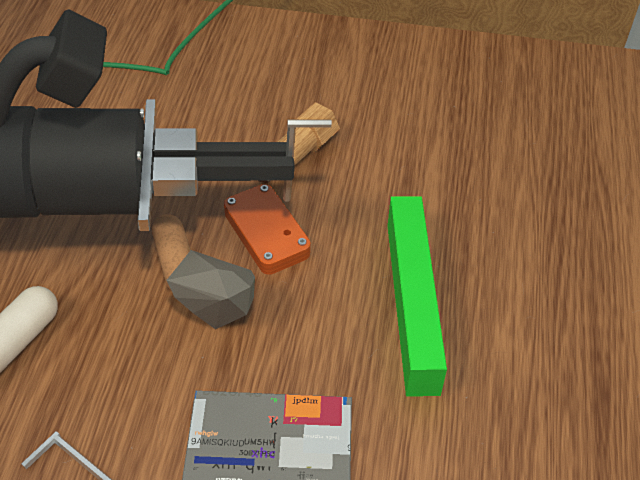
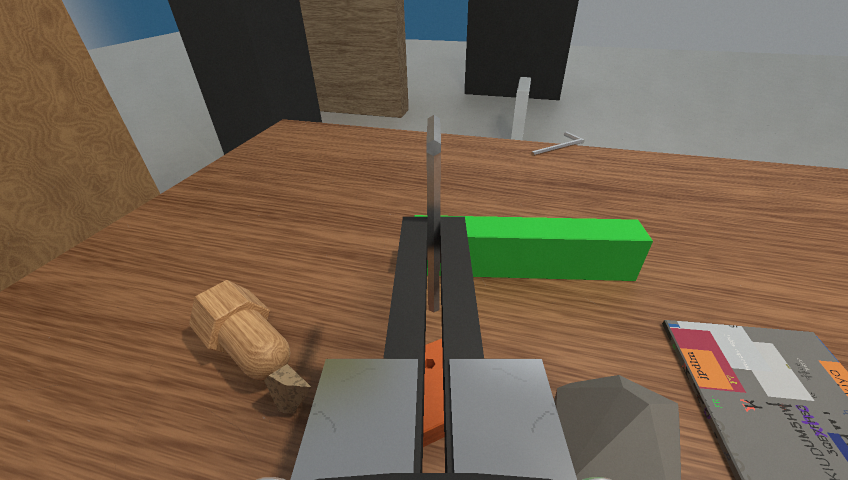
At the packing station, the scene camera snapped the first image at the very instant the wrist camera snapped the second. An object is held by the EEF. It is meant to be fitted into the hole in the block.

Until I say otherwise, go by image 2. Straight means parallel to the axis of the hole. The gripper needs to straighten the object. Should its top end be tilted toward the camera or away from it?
toward
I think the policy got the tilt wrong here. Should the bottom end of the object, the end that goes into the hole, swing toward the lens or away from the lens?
away
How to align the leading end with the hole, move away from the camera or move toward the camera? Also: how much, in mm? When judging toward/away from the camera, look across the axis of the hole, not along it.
toward, 0.2 mm
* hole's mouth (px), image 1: (287, 232)
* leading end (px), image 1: (286, 199)
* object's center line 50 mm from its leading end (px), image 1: (290, 140)
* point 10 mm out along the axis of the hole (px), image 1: (286, 222)
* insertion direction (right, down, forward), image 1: [-0.01, 0.64, 0.77]
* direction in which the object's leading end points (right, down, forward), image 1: [-0.07, 0.64, 0.77]
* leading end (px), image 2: (433, 308)
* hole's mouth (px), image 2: (429, 363)
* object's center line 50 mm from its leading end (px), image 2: (433, 186)
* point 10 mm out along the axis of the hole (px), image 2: (428, 349)
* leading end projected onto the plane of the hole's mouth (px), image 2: (434, 363)
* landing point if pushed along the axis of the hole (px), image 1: (287, 235)
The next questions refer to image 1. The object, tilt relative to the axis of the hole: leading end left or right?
left
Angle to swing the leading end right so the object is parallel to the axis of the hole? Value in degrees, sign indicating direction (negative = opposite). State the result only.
3
